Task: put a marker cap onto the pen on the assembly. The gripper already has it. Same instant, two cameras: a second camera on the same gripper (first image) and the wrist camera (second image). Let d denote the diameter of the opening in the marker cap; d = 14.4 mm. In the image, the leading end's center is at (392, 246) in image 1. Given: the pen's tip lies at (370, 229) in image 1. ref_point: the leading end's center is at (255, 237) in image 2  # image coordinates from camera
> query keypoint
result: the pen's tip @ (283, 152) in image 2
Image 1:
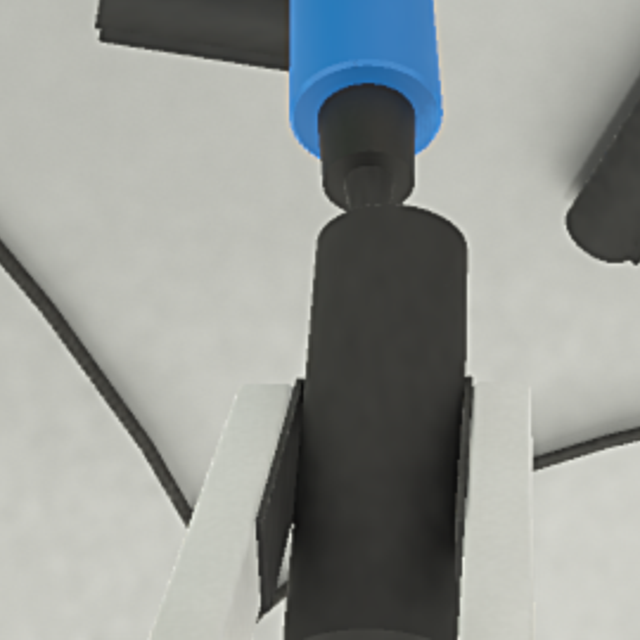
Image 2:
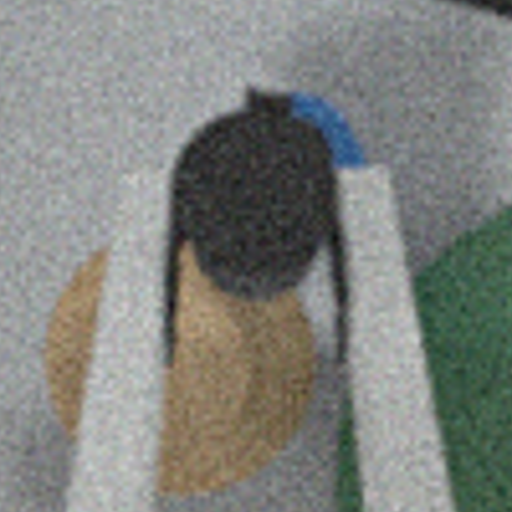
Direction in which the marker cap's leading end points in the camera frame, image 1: [0.01, -0.76, 0.65]
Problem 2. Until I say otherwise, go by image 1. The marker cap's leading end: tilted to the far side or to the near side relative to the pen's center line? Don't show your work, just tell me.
Near side
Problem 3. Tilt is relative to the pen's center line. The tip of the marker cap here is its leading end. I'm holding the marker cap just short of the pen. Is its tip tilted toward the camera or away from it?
Toward the camera.
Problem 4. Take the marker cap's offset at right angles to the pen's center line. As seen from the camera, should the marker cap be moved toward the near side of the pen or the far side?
far
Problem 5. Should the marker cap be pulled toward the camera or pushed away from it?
pushed
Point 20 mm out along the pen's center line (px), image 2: (273, 147)
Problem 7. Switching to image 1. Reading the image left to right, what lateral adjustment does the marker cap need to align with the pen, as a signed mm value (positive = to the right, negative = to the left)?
-2.5 mm
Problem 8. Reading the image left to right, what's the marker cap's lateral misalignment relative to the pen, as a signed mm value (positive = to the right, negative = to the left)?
+2.5 mm
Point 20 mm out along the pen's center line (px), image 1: (375, 355)
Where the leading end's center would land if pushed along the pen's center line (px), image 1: (388, 162)
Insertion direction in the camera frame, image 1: [-0.08, -0.67, 0.73]
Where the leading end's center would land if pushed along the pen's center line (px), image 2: (263, 235)
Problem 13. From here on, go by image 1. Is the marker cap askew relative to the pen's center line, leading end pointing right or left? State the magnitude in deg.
4.6 deg right
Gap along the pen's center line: 13.8 mm
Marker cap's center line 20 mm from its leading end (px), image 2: (255, 221)
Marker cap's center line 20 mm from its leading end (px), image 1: (384, 399)
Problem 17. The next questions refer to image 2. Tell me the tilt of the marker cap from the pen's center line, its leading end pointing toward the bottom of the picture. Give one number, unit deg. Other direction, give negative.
+6.6
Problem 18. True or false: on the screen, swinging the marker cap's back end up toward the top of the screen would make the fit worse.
True
